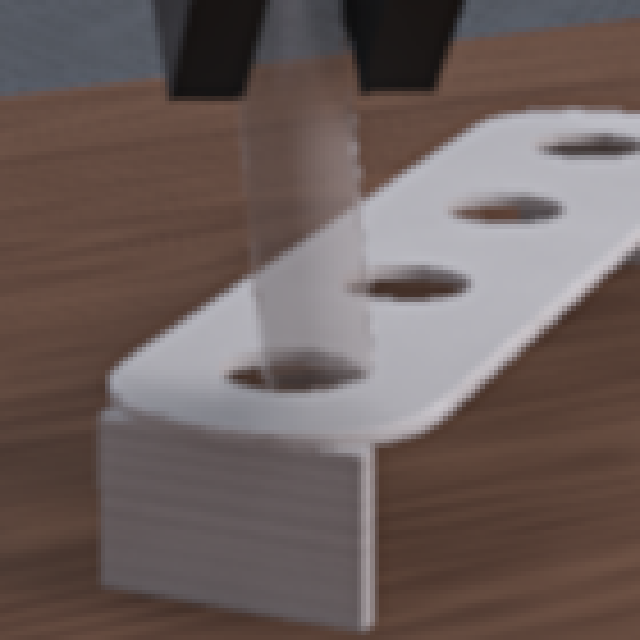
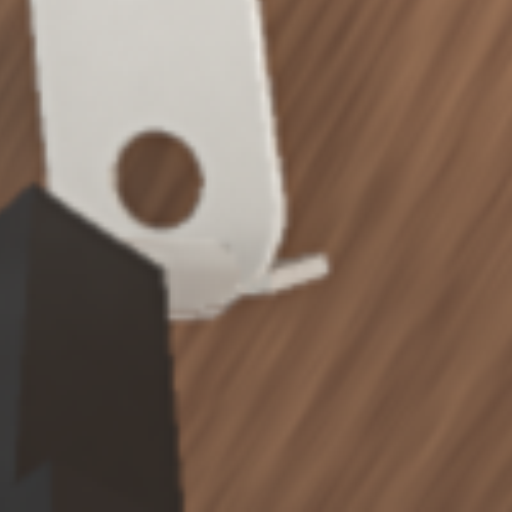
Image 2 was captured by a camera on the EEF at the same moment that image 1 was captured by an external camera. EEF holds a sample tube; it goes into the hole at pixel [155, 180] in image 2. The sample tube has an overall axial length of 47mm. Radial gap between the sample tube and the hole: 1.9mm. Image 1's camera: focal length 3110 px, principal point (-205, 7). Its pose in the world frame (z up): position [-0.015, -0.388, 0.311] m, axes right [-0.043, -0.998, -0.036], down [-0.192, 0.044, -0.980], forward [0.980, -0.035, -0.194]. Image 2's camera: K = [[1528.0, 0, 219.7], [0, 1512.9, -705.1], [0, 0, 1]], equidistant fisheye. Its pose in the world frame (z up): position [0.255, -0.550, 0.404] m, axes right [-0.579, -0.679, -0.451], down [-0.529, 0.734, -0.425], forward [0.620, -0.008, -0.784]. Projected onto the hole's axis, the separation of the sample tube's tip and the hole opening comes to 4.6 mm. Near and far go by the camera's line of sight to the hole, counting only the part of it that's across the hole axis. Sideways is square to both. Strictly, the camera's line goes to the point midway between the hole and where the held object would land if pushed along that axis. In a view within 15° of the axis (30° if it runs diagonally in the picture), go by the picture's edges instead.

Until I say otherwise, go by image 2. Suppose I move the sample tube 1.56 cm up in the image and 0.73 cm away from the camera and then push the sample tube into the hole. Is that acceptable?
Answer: Not yet. Swing the sample tube's rear end 6.7° down in the image and 6.7° toward the camera, pivoting on its tip. Then make that move, and guide it straight in.

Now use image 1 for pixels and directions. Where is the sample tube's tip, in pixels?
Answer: (318, 378)

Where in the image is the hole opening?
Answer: (289, 370)

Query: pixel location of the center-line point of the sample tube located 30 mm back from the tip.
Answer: (293, 93)

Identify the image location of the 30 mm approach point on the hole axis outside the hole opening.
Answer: (288, 105)

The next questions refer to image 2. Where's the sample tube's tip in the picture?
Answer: (208, 276)

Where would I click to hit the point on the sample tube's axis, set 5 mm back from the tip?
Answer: (186, 278)

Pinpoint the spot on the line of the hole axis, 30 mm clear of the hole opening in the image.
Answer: (39, 194)

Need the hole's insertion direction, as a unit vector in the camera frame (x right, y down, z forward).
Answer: [0.45, 0.43, 0.78]

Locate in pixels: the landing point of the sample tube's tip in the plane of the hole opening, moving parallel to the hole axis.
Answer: (223, 272)

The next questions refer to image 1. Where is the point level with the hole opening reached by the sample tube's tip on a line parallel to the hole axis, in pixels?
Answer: (319, 420)
